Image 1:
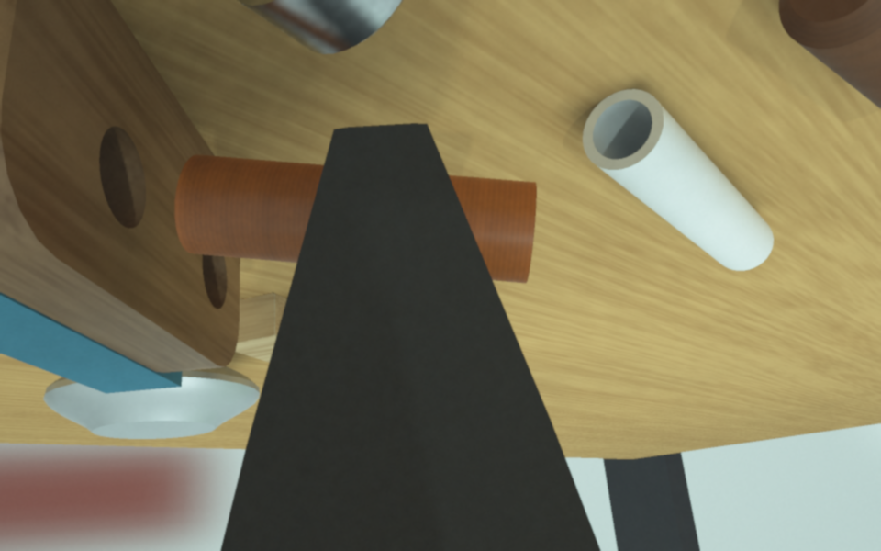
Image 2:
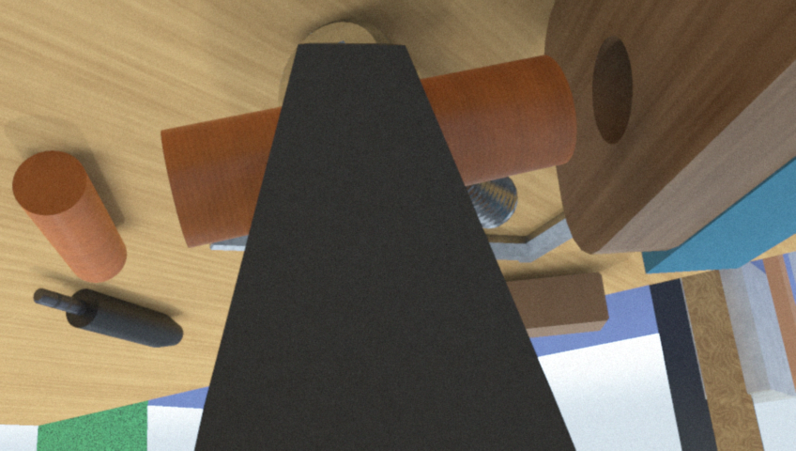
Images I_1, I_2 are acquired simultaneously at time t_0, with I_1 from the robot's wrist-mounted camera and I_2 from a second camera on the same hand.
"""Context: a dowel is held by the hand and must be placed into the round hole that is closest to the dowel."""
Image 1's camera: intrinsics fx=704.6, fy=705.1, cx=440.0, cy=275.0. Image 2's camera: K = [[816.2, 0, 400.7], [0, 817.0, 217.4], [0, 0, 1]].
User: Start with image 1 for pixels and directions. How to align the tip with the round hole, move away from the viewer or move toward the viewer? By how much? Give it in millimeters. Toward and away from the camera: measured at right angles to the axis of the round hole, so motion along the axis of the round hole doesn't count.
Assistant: toward, 0.2 mm
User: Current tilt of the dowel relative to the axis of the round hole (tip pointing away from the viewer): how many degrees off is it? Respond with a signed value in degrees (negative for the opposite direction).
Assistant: 5
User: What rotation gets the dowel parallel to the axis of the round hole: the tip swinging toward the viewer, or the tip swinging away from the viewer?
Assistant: toward
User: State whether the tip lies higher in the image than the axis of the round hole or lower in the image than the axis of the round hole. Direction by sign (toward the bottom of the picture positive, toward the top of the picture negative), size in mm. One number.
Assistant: 3.4
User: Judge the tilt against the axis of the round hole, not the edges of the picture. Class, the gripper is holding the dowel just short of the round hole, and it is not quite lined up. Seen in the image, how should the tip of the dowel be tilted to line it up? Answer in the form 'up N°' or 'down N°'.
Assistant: down 10°
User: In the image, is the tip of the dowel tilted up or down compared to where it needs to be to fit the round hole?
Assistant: up
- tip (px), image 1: (196,204)
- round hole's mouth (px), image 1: (124,177)
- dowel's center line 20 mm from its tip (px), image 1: (384,220)
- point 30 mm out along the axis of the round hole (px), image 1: (410,151)
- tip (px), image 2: (551,110)
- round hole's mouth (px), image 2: (611,90)
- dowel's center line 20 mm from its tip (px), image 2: (345,153)
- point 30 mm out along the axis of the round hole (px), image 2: (305,100)
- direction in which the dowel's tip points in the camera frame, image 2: [0.96, -0.22, 0.19]
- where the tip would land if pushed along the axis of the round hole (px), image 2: (622,107)
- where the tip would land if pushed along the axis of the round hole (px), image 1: (130,210)
